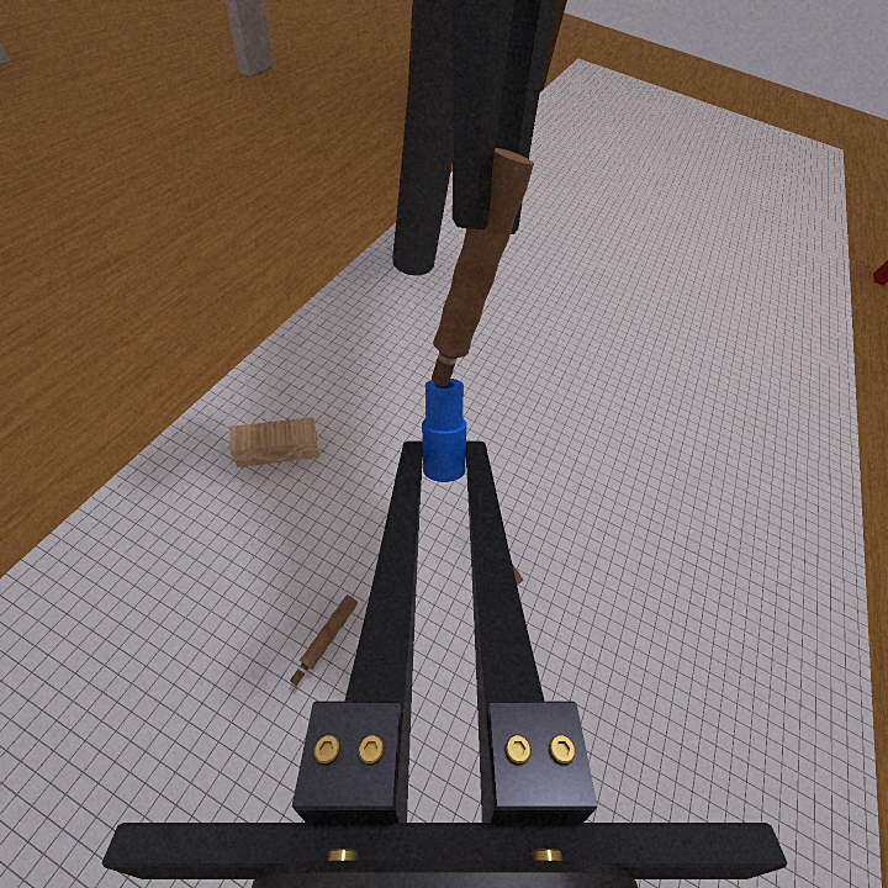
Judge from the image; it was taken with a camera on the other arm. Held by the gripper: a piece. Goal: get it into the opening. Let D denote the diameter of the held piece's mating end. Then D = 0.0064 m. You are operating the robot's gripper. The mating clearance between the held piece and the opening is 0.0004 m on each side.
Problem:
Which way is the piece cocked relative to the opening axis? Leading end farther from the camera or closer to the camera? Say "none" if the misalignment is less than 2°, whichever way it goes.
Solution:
farther
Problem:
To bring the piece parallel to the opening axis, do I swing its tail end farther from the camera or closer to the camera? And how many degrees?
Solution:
14° farther
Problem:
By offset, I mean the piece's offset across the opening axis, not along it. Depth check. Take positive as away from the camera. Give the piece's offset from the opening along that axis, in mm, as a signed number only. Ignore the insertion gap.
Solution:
-3.4
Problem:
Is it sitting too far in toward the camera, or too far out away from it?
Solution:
Too far in toward the camera
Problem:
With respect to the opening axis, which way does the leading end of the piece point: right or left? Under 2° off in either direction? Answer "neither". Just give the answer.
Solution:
left
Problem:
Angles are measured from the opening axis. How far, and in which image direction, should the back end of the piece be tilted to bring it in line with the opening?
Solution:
15° to the left
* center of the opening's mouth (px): [444, 384]
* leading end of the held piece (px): [440, 380]
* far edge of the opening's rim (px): [444, 381]
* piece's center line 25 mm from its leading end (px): [460, 315]
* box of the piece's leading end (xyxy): [431, 374, 448, 386]
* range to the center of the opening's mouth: 16.2 cm
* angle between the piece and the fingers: 23°
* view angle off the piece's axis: 57°
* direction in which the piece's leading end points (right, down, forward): [-0.27, 0.71, 0.65]
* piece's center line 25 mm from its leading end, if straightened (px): [439, 306]
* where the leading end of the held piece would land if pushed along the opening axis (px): [440, 388]
